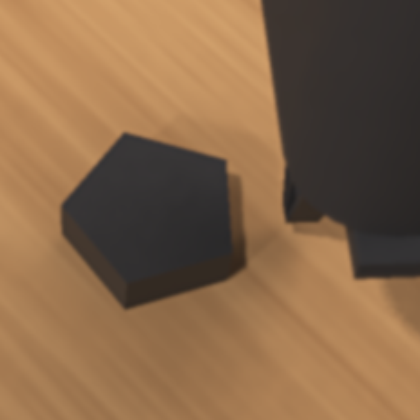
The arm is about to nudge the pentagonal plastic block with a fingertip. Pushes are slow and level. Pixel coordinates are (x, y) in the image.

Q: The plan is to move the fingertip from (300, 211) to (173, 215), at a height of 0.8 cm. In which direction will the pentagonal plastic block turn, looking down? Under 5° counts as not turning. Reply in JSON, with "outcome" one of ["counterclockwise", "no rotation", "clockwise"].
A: {"outcome": "no rotation"}
